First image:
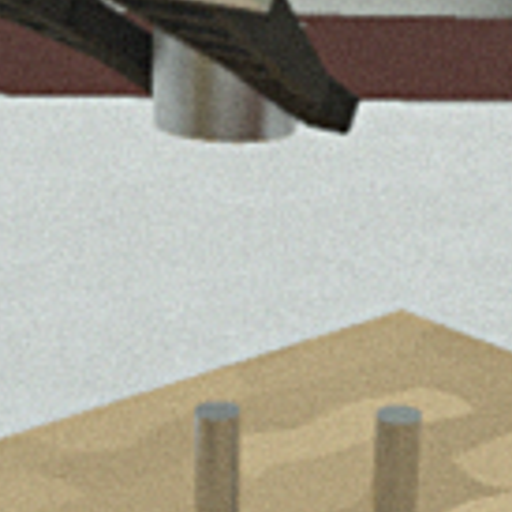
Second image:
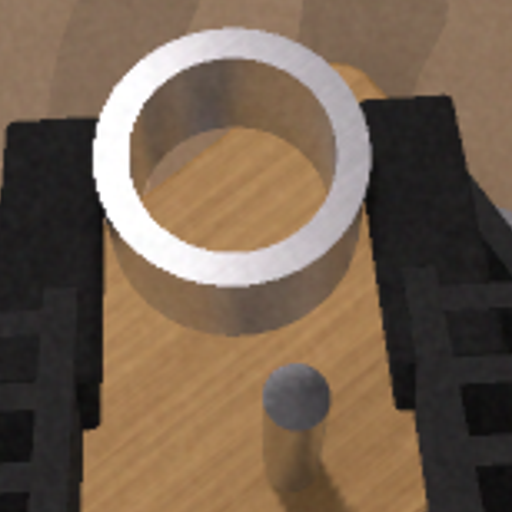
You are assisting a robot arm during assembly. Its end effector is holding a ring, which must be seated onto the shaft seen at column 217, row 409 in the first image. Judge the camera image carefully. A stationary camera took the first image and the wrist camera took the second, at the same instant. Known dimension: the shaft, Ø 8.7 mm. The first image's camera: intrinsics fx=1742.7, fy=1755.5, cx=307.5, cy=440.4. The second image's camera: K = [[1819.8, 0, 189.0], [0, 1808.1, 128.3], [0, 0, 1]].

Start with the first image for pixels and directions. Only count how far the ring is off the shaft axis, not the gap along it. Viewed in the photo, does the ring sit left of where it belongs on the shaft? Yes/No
No
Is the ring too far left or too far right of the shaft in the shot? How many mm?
Right, 1 mm
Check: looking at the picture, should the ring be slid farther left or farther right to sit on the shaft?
Farther left
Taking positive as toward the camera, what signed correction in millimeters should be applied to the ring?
+12 mm
